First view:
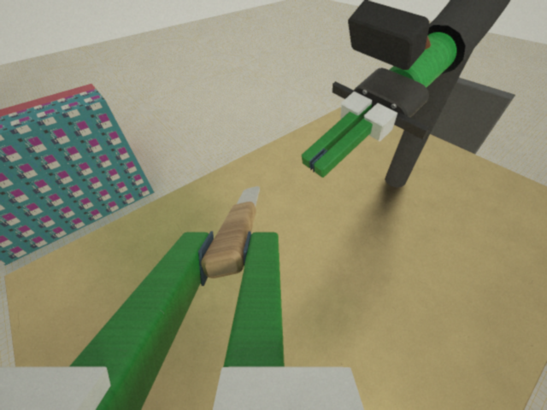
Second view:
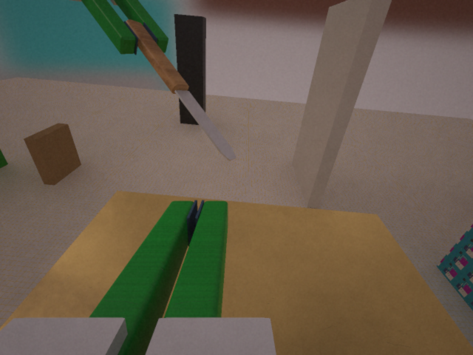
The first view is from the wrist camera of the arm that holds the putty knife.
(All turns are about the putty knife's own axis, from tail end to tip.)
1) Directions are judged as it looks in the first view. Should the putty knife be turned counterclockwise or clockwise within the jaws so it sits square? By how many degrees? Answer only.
Clockwise, 13.3°

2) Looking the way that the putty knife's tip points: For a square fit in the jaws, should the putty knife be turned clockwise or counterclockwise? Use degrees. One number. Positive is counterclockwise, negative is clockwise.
-13.3
